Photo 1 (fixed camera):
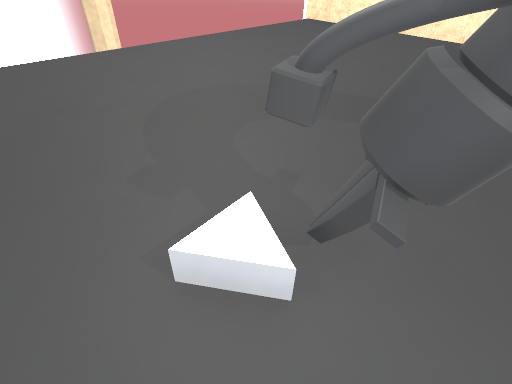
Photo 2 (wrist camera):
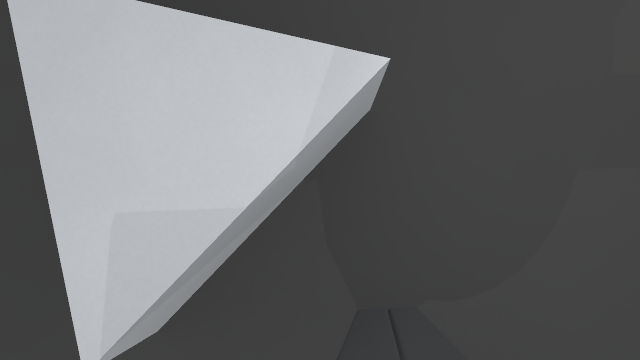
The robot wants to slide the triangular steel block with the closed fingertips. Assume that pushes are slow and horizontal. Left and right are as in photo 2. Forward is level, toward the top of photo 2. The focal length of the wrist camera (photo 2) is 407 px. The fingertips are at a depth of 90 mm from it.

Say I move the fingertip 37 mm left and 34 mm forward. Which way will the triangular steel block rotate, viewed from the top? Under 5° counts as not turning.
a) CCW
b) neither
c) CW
b
